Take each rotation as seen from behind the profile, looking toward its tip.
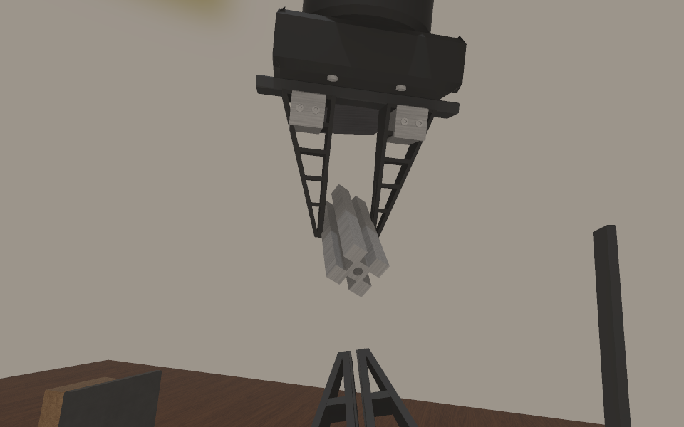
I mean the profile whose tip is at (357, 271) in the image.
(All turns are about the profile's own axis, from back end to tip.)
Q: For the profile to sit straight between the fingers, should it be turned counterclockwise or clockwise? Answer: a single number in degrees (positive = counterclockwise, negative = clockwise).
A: -29.2

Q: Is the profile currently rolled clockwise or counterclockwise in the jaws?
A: Counterclockwise
